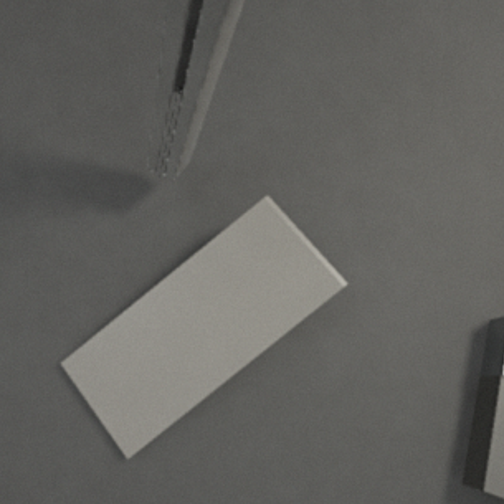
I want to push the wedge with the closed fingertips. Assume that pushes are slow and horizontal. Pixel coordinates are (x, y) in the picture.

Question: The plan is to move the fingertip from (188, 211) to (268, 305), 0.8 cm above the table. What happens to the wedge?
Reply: It slides, and turns clockwise by about 35° (seen from above).
